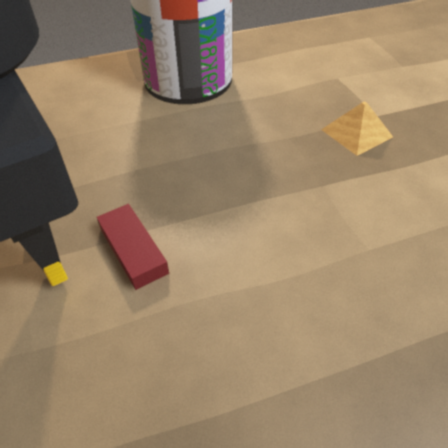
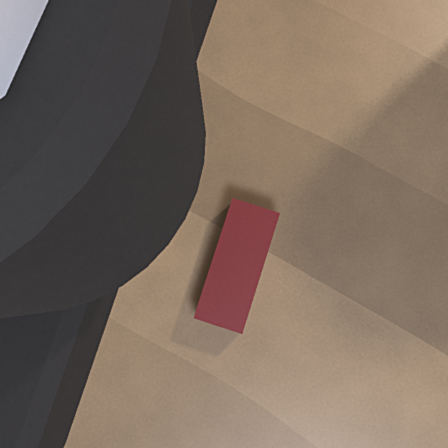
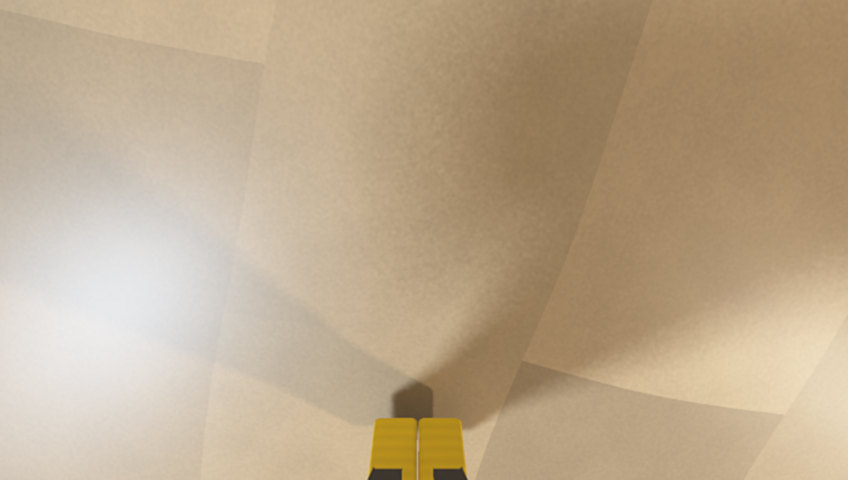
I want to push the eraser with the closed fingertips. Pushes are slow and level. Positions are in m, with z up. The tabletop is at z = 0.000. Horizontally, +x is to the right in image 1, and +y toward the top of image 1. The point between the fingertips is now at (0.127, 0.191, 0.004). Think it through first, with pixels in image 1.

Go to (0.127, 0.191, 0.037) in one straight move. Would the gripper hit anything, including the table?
Path of the gripper's tip: (55, 272) to (35, 233)
Height above the table: 0.004 m to 0.037 m
Nothing is in the way.
Answer: No.
